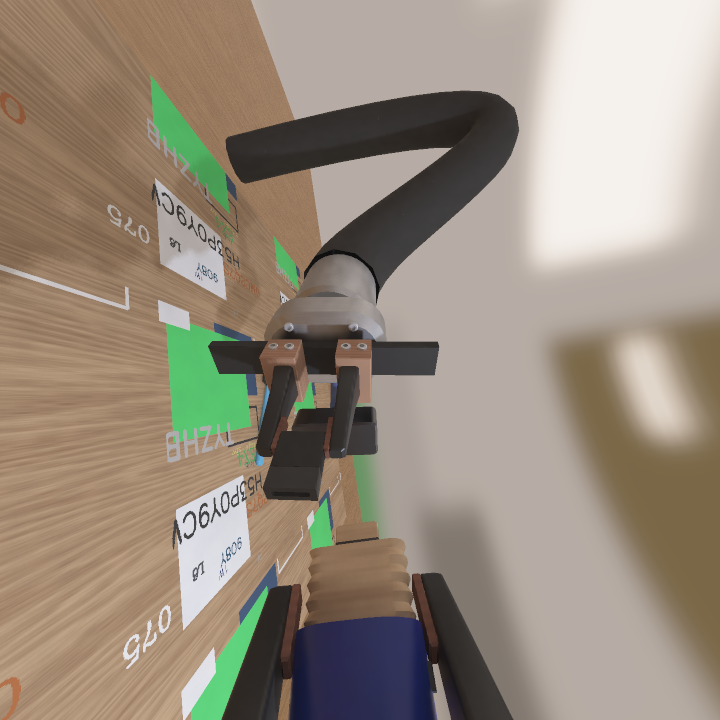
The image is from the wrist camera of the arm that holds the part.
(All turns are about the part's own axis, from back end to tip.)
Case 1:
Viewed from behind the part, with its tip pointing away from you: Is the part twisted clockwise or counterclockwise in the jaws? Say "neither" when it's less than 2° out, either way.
Counterclockwise

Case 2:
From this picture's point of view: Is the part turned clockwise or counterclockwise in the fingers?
Counterclockwise

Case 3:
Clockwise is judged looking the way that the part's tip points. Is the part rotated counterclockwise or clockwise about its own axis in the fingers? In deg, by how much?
10° counterclockwise
